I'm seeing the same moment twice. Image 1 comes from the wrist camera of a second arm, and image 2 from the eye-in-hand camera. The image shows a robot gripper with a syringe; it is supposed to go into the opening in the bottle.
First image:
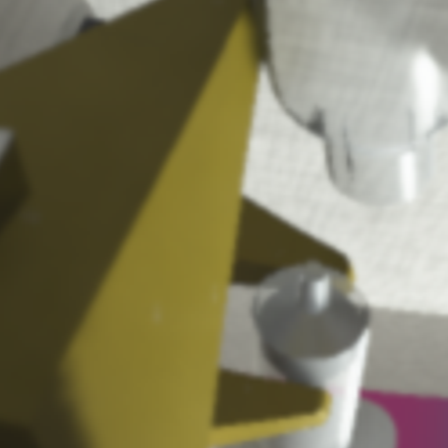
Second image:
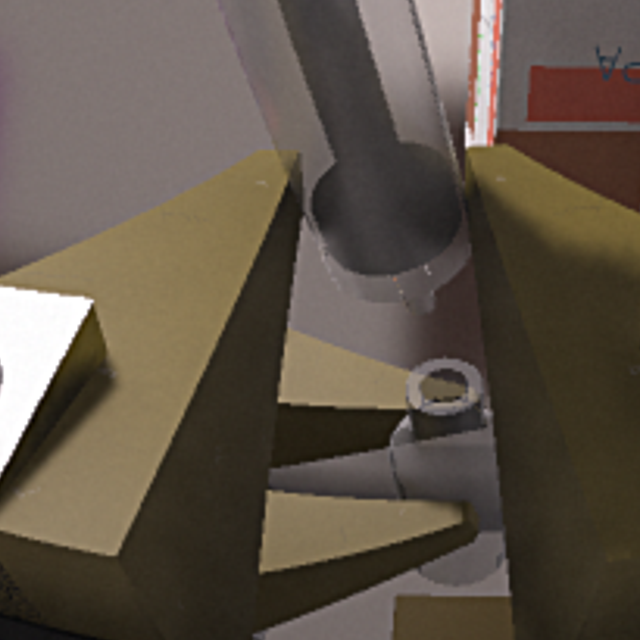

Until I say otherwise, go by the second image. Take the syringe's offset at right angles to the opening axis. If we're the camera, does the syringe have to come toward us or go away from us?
away from us

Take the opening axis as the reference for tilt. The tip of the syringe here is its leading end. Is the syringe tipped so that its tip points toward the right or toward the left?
Its tip points toward the right.

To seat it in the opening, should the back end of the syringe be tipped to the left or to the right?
right

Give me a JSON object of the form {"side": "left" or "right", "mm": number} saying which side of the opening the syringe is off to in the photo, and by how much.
{"side": "left", "mm": 2}

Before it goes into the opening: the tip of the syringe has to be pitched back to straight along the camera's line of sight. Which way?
Toward the lens

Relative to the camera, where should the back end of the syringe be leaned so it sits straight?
Away from the camera
